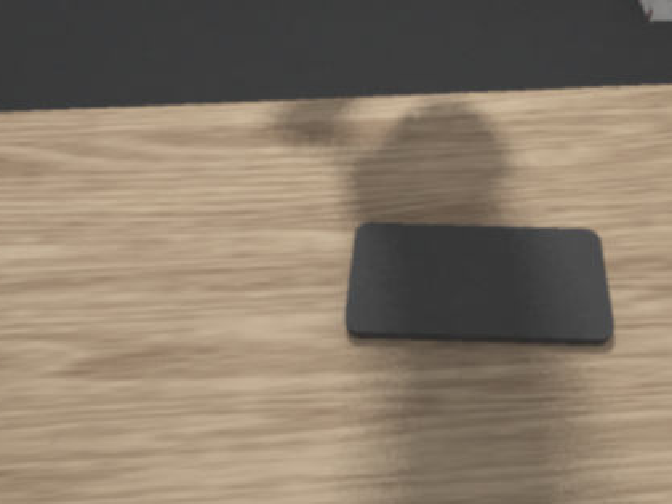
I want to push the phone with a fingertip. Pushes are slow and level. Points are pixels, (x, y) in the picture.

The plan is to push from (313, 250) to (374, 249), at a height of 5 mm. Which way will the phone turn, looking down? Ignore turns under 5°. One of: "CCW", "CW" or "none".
none
